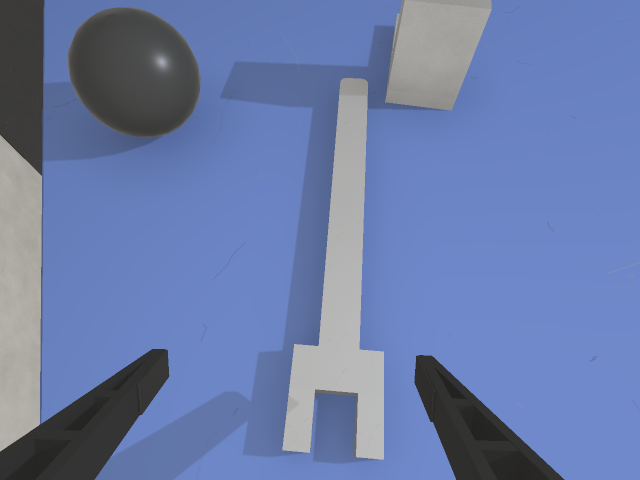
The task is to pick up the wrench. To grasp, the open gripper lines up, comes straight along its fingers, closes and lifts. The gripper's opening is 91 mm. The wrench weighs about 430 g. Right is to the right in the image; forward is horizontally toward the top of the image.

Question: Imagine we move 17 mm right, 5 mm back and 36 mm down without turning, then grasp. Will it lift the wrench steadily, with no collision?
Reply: No.

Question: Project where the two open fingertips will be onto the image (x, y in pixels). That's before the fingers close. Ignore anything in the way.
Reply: (233, 391) and (437, 396)

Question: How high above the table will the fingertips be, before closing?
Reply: 9 mm

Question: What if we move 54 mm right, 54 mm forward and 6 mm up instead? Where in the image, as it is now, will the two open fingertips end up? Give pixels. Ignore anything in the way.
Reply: (315, 228) and (530, 233)

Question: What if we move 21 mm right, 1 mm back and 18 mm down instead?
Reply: (233, 374) and (456, 379)
